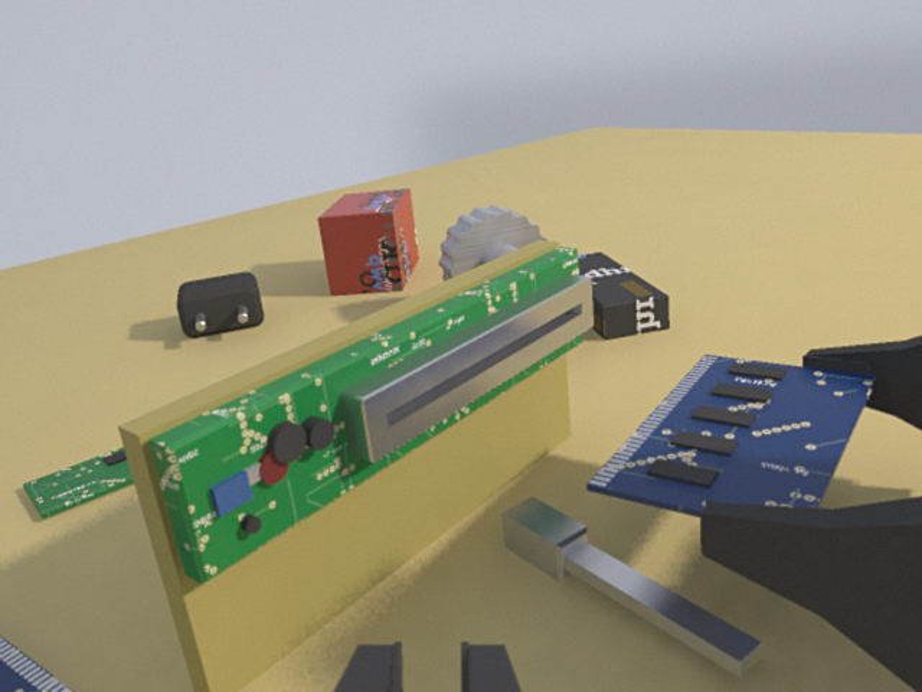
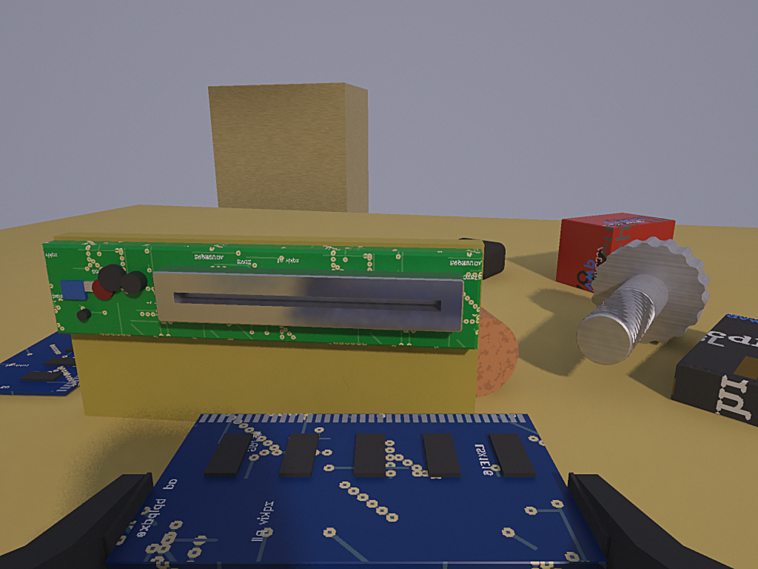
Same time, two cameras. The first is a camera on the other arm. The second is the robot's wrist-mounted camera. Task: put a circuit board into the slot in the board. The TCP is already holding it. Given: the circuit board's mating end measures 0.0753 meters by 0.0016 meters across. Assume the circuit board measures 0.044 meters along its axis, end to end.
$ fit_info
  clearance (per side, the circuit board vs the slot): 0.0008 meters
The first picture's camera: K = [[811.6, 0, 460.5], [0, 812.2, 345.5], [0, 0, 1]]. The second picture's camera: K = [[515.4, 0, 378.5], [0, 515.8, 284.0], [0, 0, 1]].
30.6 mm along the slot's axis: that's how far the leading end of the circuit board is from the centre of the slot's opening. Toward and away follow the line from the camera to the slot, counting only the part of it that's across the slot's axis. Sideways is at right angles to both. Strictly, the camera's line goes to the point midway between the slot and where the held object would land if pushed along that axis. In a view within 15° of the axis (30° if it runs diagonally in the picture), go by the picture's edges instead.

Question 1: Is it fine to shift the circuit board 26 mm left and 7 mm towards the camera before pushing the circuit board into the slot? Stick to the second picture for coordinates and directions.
No. Tilt the circuit board's rear end 5.1 degrees left and 2.7 degrees away from the camera, pivoting on its leading end. Then make that move, and push it straight in.
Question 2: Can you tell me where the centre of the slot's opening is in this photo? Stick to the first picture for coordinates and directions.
(497, 357)
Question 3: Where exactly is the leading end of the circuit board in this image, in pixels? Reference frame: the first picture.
(653, 412)
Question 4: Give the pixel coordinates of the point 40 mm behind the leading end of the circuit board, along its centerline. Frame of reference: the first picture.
(827, 443)
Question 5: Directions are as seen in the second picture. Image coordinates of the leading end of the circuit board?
(364, 416)
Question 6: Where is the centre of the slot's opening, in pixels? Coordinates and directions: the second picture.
(304, 301)
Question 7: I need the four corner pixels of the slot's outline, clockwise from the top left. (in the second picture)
(173, 292), (440, 300), (440, 311), (174, 303)
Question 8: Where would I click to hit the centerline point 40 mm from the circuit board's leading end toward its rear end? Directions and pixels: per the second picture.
(357, 548)
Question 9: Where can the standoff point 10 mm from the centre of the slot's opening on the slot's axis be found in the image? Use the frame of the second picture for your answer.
(295, 313)
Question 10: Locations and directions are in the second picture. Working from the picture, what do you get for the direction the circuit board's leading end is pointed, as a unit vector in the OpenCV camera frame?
[0.00, -0.27, 0.96]
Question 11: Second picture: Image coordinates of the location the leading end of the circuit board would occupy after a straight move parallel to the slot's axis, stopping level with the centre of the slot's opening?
(377, 361)
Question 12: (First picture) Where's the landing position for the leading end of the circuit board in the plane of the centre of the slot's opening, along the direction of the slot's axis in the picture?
(550, 388)
